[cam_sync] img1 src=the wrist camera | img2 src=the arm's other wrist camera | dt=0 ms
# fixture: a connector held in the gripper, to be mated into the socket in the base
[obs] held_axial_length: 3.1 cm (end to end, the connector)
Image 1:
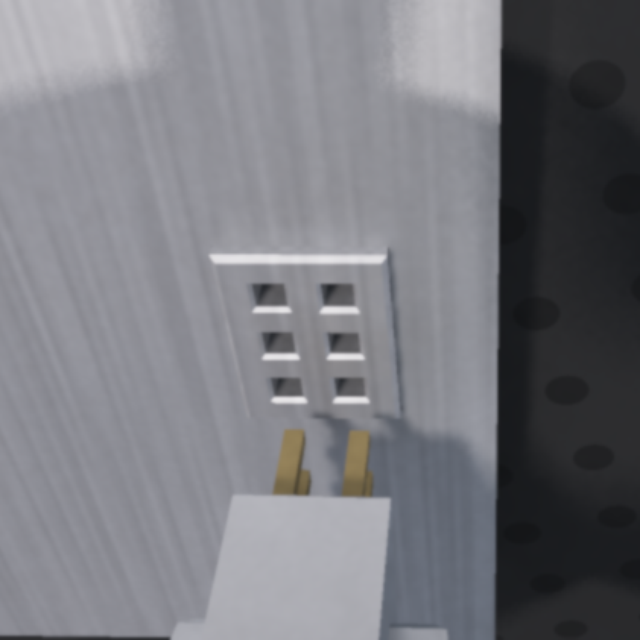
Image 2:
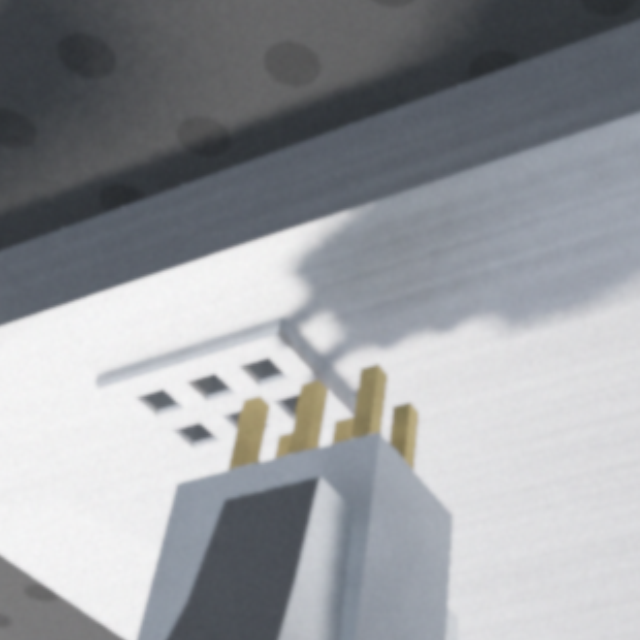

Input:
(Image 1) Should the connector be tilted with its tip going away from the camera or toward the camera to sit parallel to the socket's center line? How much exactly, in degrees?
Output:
0 degrees
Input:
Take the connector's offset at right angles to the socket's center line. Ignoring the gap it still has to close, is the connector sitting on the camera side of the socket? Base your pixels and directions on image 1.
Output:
No
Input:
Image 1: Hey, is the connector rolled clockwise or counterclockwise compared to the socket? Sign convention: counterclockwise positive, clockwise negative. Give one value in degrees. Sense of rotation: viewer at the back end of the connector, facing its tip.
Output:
-1
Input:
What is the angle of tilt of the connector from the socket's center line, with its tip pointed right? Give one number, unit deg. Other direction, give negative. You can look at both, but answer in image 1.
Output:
0
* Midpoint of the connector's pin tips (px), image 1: (332, 476)
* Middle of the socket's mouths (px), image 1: (311, 346)
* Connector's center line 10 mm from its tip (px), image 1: (317, 584)
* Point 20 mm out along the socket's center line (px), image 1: (271, 573)
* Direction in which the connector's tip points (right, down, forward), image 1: [0.02, -0.67, 0.74]
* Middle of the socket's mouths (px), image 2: (228, 404)
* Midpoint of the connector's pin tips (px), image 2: (331, 406)
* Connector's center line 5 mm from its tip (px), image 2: (322, 463)
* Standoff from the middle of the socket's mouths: 4.0 mm
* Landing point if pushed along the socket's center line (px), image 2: (338, 363)
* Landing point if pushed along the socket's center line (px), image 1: (337, 437)
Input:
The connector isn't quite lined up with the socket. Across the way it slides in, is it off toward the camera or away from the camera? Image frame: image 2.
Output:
toward
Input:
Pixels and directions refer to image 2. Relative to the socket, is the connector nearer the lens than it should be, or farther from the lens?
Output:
Nearer
